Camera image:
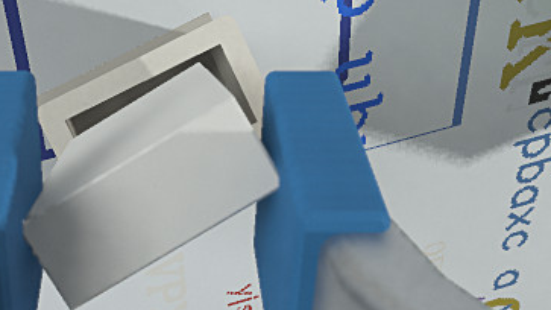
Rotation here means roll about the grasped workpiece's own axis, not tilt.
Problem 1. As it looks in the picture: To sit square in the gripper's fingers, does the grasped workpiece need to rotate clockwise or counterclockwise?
Clockwise
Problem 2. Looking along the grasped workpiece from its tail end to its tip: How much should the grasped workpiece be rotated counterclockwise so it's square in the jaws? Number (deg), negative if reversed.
-31.3
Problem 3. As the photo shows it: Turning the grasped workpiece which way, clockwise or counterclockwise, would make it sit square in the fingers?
Clockwise
